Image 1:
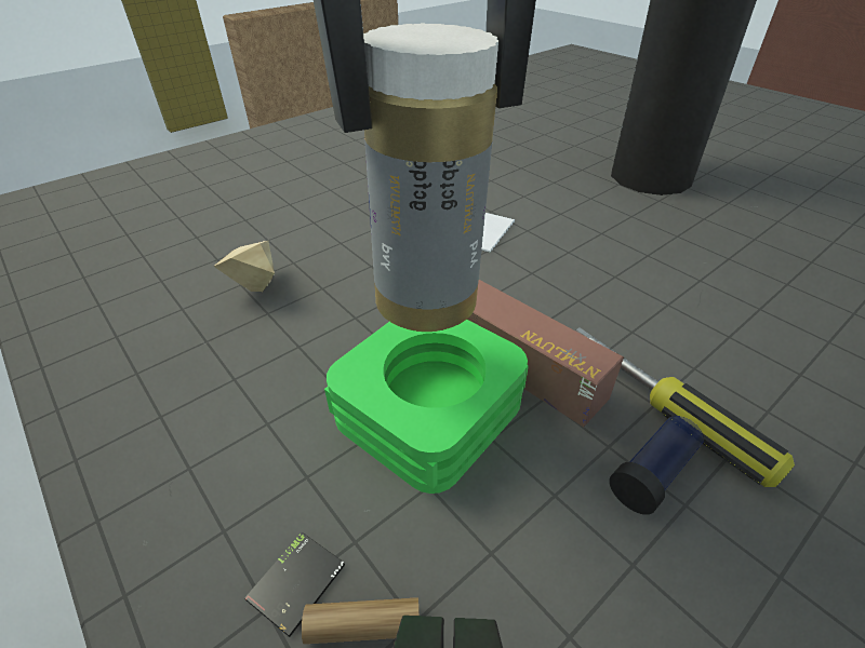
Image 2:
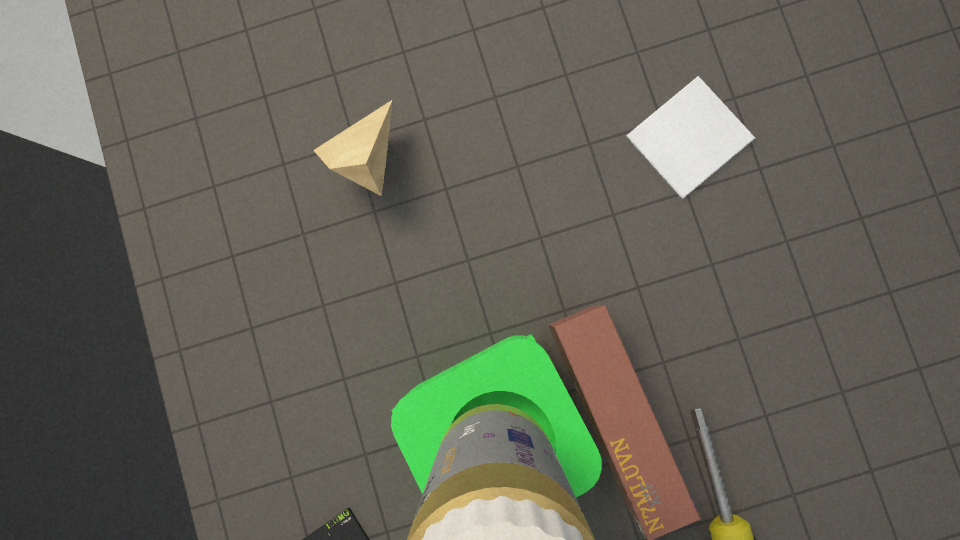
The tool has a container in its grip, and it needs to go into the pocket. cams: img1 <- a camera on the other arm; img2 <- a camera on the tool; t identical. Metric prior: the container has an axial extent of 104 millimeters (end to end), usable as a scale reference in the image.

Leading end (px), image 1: (426, 301)
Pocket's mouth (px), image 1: (434, 367)
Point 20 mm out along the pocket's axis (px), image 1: (434, 337)
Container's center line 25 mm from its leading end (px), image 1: (426, 254)
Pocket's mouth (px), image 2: (501, 446)
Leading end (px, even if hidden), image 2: (495, 462)
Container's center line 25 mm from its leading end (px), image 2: (496, 485)
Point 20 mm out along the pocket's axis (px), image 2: (500, 459)
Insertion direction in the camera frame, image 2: [0.04, 0.08, 1.00]
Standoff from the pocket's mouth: 38 mm
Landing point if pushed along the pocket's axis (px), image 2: (496, 436)
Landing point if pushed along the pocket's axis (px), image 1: (427, 362)

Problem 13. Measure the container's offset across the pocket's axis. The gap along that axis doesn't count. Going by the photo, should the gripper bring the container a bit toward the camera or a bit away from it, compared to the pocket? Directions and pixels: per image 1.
A bit toward the camera, 4 mm.

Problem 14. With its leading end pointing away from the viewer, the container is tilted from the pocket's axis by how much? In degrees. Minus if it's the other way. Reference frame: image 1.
-1

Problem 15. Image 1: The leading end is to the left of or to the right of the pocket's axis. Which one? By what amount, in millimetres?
4 mm left

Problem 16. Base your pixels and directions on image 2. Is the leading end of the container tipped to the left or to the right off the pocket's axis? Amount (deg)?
2° left
